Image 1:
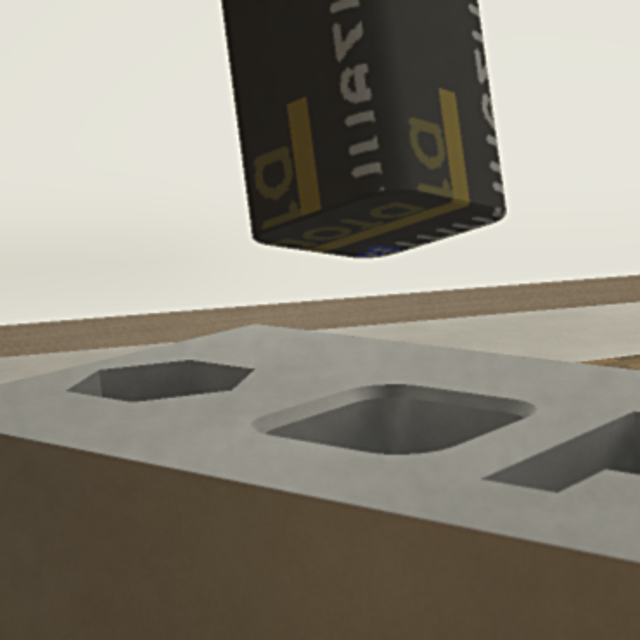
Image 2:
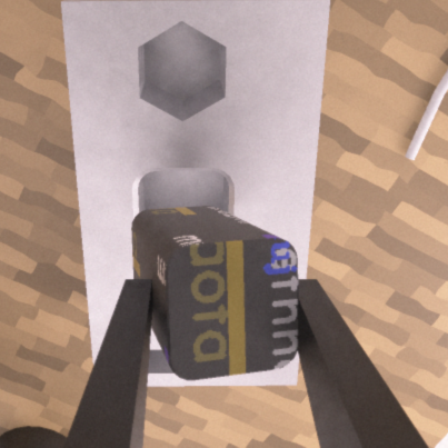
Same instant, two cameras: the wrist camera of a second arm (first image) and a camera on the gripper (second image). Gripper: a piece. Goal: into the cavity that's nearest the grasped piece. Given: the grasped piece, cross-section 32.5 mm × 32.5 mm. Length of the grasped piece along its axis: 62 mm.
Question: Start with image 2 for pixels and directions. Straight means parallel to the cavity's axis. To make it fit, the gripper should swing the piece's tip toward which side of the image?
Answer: Right
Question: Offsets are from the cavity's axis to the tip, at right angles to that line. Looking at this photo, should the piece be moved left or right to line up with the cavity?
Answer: It should be moved right.
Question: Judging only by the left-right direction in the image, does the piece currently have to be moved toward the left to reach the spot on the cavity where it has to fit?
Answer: No
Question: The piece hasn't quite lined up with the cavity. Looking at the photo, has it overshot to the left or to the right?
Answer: It has overshot to the left.
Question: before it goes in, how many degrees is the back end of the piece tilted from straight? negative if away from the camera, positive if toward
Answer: +17°
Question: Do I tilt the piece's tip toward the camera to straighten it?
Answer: Yes.
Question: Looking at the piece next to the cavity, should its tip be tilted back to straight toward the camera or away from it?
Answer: Its tip should be tilted back toward the camera.
